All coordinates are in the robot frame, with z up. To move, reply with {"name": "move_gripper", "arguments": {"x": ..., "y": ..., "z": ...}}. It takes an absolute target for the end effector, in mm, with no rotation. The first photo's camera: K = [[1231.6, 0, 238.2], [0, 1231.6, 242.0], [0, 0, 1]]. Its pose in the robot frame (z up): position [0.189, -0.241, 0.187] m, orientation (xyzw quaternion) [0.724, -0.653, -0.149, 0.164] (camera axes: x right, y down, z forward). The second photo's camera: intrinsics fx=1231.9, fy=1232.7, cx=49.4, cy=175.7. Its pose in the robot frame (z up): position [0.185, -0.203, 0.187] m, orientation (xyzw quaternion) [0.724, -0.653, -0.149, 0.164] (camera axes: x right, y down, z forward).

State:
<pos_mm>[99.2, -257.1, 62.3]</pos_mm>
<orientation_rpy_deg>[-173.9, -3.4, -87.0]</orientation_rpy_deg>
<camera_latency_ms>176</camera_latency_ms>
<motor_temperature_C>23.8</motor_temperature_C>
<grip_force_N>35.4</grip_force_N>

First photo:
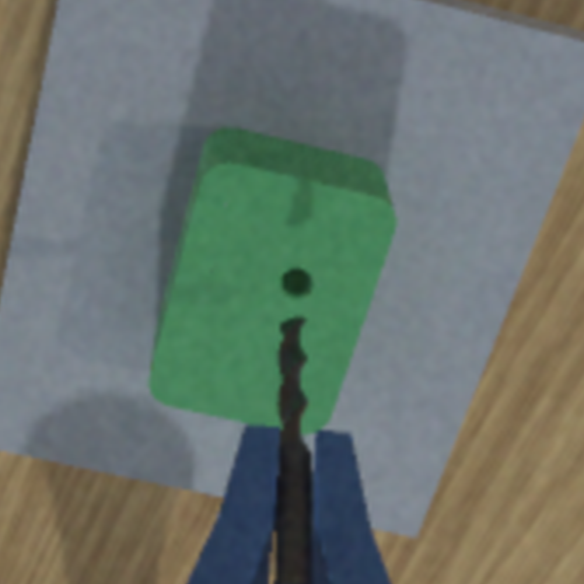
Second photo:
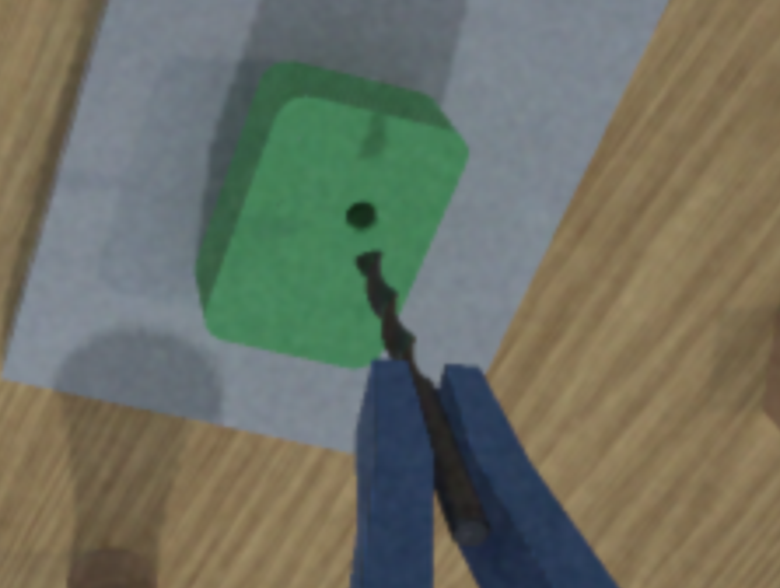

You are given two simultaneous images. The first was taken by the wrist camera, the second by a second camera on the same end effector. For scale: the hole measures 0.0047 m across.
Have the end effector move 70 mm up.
{"name": "move_gripper", "arguments": {"x": 99.2, "y": -257.1, "z": 132.3}}
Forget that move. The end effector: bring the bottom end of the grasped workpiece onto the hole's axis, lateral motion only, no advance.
{"name": "move_gripper", "arguments": {"x": 101.4, "y": -257.6, "z": 62.3}}
